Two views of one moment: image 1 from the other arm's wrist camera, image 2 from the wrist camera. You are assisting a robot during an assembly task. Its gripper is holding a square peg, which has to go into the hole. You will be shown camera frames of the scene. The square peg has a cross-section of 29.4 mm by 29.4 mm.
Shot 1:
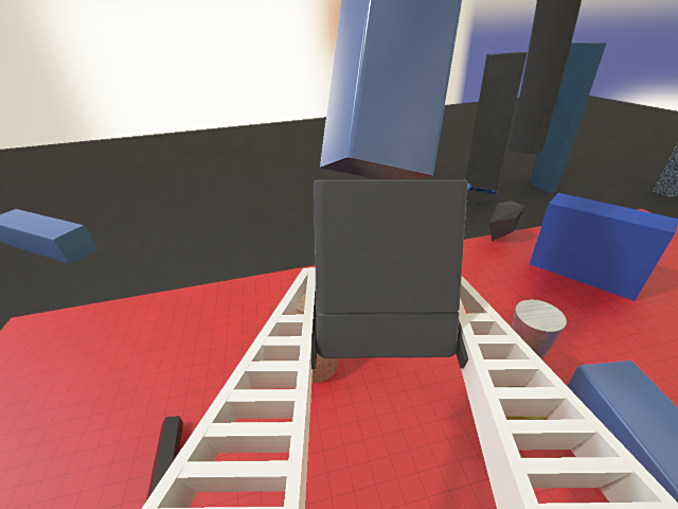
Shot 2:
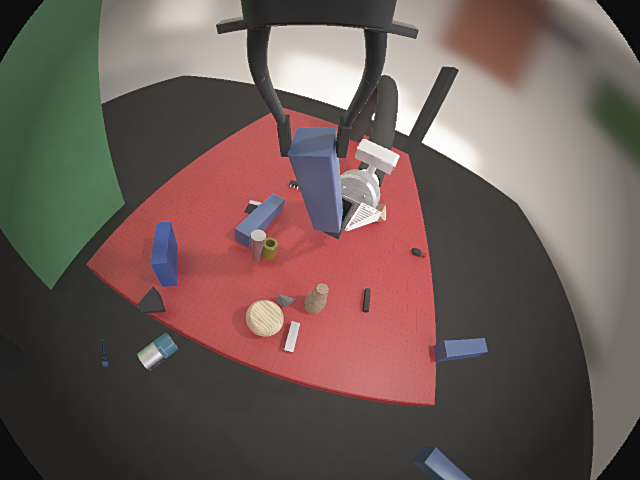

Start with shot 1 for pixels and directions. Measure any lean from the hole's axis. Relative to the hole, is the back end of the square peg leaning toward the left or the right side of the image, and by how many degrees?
Toward the right side, 7.6 degrees
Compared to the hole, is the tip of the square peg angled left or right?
Left.
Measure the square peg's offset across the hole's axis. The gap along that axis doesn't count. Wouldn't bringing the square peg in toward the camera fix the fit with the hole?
Yes
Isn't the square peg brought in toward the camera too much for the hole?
No
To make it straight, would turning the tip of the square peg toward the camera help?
No
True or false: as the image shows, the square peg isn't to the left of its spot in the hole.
False
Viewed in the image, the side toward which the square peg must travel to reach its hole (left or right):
Right
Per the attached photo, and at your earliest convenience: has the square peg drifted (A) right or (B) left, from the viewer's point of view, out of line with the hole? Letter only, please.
B
